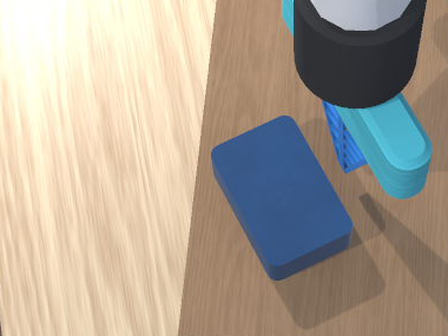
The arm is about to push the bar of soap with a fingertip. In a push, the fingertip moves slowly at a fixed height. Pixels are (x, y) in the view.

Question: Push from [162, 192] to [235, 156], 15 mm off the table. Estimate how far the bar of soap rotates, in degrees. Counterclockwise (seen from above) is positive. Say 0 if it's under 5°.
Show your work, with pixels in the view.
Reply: In the view, it goes mostly right.
The center of mass is at [281, 197].
The push's line passes above the center of mass.
Pushing right, above the center of mass, turns it clockwise.
Answer: -16
